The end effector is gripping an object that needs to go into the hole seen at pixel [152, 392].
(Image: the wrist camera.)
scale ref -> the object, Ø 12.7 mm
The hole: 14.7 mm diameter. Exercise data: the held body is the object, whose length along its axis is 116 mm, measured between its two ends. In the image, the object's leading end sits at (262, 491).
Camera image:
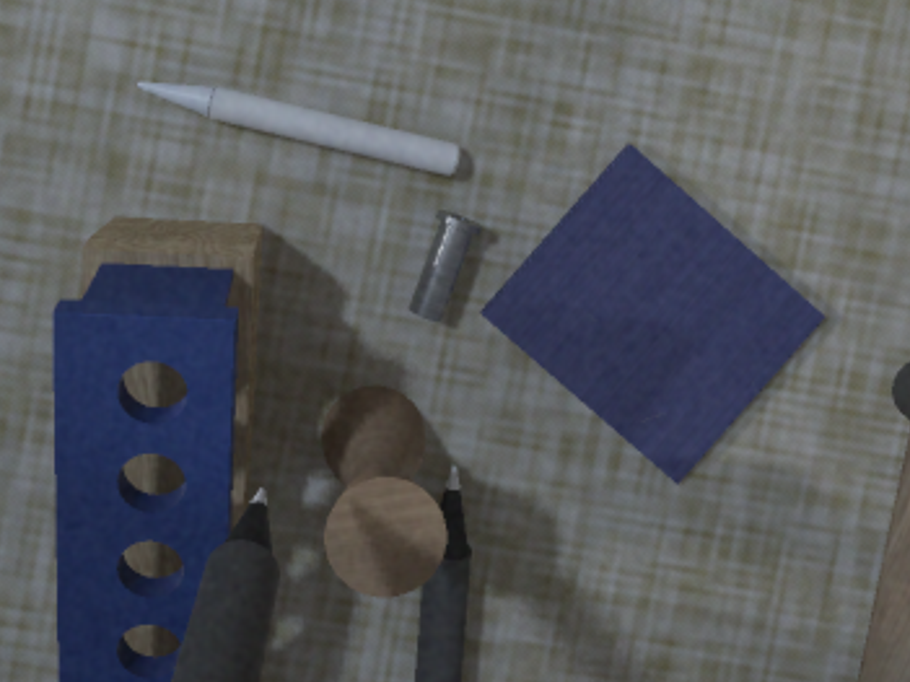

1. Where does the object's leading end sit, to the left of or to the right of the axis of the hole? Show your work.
Leading end at (262, 491), hole at (152, 392)
Gap along the axis ≈ 23.1 mm
Pushed straight in, it lands at (270, 421)
Its miss has a component of 121.0 px right
Scale that way ≈ 4.75 px/mm
Offset = 121.0 / 4.75 = 25.5 mm
=> right

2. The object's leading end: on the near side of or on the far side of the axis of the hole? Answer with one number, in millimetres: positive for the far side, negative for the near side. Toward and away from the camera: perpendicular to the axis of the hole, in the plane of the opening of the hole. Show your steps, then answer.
Leading end at (262, 491), hole at (152, 392)
Gap along the axis ≈ 23.1 mm
Pushed straight in, it lands at (270, 421)
Its miss has a component of 6.5 px to the far side
Scale that way ≈ 4.21 px/mm
Offset = 6.5 / 4.21 = 1.5 mm
=> 1.5

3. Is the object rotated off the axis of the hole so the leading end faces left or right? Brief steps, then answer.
Leading end at (262, 491)
30 mm back along its center line: (234, 606)
If it were straight, that would be at (248, 611)
The difference has a component of 14.7 px left
At about 6.2 px/mm, that's 14.7 / 6.2 = 2.4 mm
Its tail end leans asin(2.4 / 30) = 5° that way, so its leading end points right
=> right
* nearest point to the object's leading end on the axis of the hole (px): (130, 460)
